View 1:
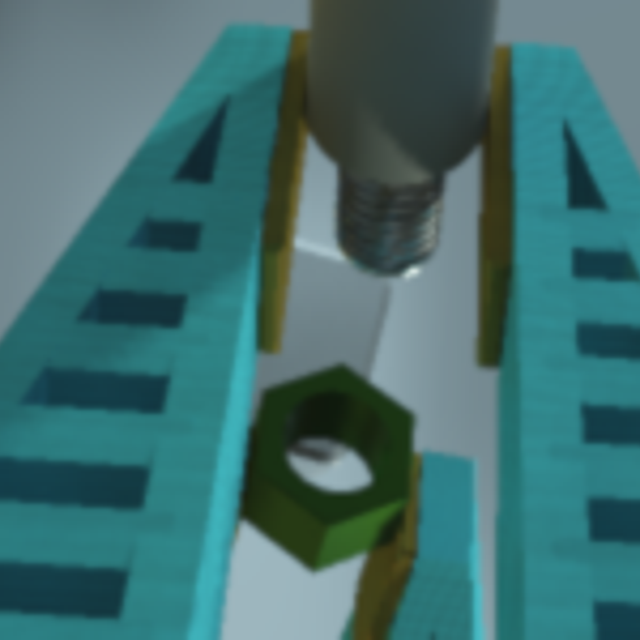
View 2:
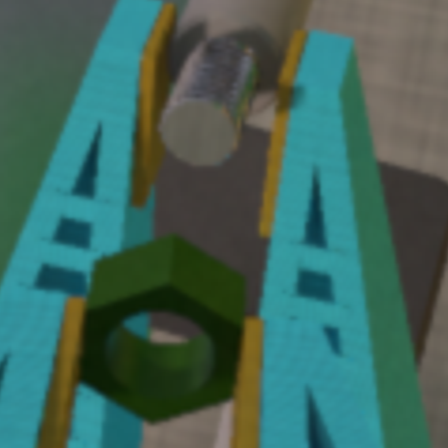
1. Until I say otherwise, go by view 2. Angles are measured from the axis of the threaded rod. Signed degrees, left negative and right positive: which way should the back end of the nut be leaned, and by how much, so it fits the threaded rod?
-9°
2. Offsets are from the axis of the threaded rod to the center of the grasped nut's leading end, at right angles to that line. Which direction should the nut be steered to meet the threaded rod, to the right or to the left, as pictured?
It should be steered to the left.
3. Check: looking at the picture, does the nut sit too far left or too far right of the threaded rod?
Too far right
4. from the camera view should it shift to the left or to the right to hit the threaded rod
to the left
